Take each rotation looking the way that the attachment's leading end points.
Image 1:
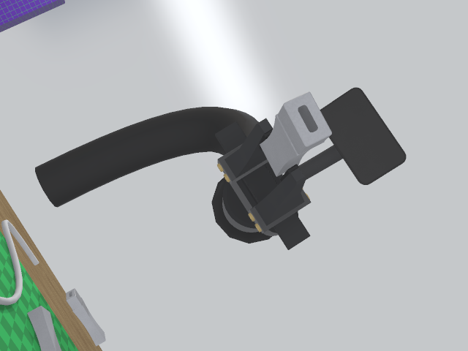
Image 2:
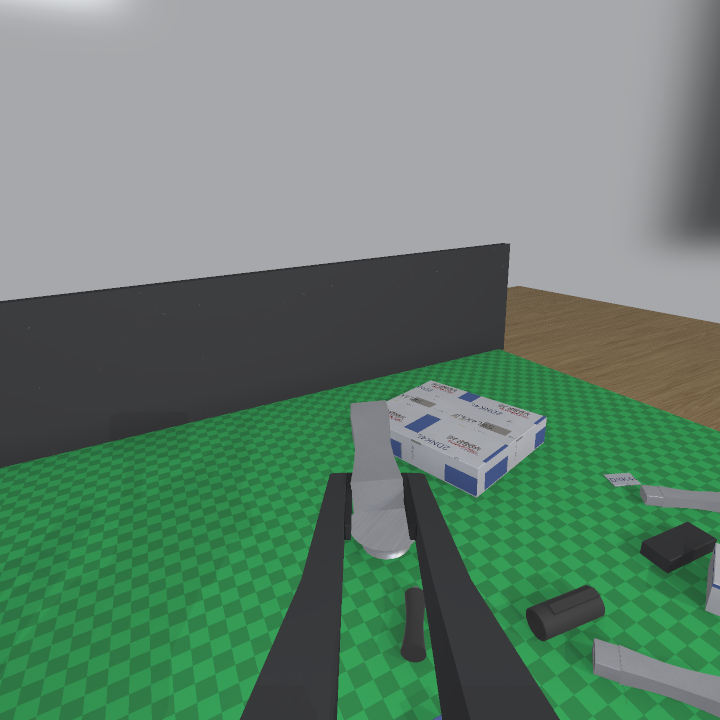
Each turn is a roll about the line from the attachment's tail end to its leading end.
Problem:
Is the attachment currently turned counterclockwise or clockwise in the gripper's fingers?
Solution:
Counterclockwise

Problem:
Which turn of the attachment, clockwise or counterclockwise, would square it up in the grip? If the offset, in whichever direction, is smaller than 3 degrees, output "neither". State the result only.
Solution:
Clockwise
